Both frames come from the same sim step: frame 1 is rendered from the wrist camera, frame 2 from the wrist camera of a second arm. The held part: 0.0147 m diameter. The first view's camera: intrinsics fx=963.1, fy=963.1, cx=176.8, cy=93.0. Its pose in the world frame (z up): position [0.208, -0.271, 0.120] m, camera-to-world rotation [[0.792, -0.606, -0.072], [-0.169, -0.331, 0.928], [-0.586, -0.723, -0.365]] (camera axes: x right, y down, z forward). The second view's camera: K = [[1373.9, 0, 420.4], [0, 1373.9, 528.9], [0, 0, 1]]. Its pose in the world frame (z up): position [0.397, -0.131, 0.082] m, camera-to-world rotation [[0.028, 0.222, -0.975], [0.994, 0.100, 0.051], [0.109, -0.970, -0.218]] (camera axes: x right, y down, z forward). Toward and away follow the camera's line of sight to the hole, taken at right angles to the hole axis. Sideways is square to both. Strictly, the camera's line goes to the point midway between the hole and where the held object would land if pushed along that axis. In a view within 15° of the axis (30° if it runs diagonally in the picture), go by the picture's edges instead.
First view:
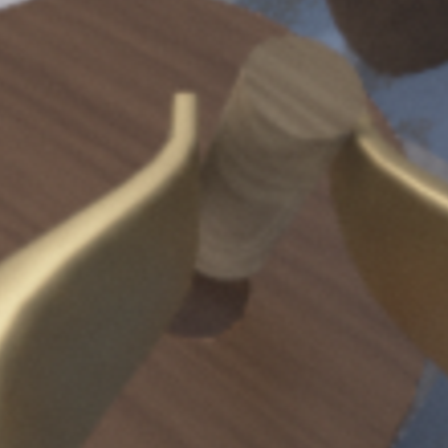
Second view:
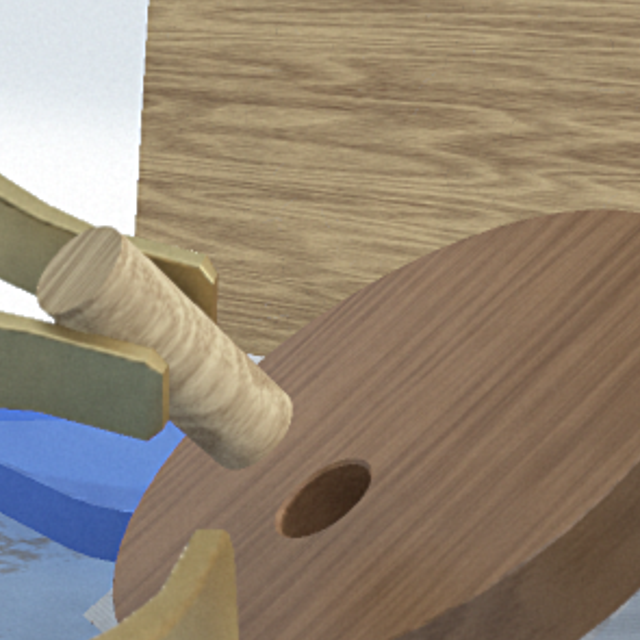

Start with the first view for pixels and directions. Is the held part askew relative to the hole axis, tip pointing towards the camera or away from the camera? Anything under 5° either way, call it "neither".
neither
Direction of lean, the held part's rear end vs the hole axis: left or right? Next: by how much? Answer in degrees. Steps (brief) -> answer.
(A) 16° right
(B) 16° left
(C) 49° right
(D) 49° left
Tip at [223, 233]
30 mm back along its center line: [283, 124]
If it were straight, that would be at [215, 129]
The difference has a component of 68.9 px right
At about 8.19 px/mm, that's 68.9 / 8.19 = 8.4 mm
Its rear end leans asin(8.4 / 30) = 16° that way, so its tip points left
Answer: A
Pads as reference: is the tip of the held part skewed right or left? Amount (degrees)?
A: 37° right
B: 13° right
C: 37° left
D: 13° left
D
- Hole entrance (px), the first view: [197, 287]
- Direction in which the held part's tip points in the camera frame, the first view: [-0.21, 0.56, 0.80]
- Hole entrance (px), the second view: [323, 497]
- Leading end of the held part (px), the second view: [252, 428]
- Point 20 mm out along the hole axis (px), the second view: [254, 404]
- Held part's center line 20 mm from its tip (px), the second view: [167, 350]
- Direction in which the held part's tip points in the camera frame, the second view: [0.51, 0.49, 0.71]
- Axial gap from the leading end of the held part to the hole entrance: 18.8 mm
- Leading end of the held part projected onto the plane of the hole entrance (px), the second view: [317, 516]
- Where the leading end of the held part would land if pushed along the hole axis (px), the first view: [226, 282]
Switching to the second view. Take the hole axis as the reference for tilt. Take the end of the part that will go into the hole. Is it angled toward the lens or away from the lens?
Away from the lens
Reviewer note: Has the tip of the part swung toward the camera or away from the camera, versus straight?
The tip has swung 14° away from the camera.
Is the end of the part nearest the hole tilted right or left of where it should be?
right
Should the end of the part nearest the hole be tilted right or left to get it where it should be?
left
